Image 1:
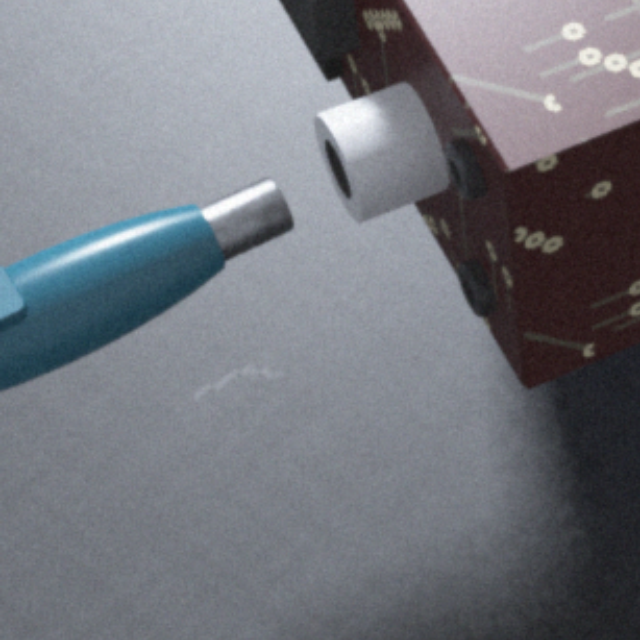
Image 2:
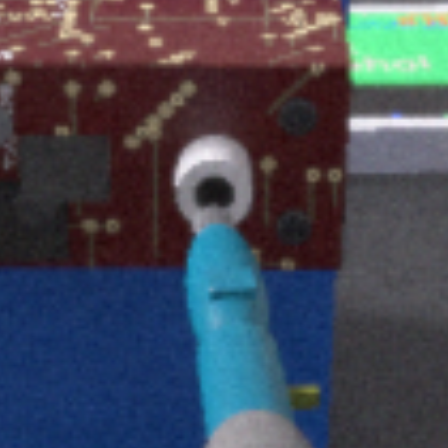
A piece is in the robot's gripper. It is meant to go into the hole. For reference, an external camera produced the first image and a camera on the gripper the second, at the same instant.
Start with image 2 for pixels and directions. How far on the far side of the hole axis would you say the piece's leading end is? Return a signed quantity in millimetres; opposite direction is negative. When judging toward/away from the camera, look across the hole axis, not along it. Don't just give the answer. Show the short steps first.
Image 2: tip at (213, 222), hole at (214, 194)
Image 1: tip at (280, 203), hole at (338, 169)
Let g be the gap along the axis, d the offset away from image 2's camera, and s the offset to the right in image 2
s ≈ -0.1 mm
In image 2 it looks 2.8 mm out along the axis: 0.41 g + 0.91 d = 2.8
In image 1 it looks 4.3 mm out along the axis: 0.98 g + 0.14 d - 0.11 s = 4.3
Solving: g = 4.2 mm, d = 1.2 mm
Final answer: 1.2
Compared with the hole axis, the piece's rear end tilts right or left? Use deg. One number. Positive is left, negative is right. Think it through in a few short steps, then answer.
Tip at (213, 222)
30 mm back along its center line: (240, 373)
If it were straight, that would be at (212, 374)
The difference has a component of 28.0 px right
At about 11.76 px/mm, that's 28.0 / 11.76 = 2.4 mm
Its rear end leans asin(2.4 / 30) = 5° that way, so its tip points left
Final answer: -5
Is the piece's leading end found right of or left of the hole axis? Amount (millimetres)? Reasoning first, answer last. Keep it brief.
Tip at (213, 222), hole at (214, 194)
Gap along the axis ≈ 4.2 mm
Pushed straight in, it lands at (213, 205)
Its miss has a component of 0.8 px left
Scale that way ≈ 9.75 px/mm
Offset = 0.8 / 9.75 = 0.1 mm
Final answer: 0.1 mm left
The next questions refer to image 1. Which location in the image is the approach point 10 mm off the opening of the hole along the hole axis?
(194, 225)
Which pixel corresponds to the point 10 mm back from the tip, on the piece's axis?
(140, 267)
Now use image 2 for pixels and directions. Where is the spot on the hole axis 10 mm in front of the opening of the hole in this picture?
(214, 237)
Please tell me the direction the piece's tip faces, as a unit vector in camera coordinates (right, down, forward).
[-0.08, -0.56, 0.82]
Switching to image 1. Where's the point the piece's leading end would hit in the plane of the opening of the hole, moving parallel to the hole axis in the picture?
(339, 180)
